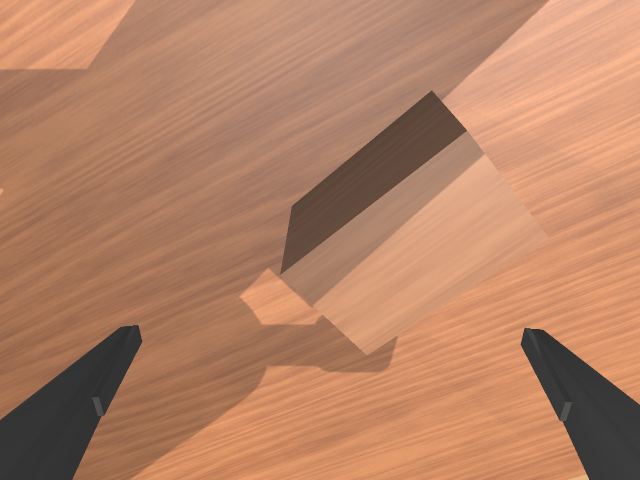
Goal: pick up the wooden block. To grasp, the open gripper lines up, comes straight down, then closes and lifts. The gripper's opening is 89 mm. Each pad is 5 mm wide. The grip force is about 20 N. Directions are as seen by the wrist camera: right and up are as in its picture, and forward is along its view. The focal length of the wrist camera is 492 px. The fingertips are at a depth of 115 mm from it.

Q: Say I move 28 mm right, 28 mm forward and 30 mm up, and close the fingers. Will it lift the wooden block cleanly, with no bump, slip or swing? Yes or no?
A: Yes

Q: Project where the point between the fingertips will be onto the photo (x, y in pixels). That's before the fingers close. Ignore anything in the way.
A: (423, 213)
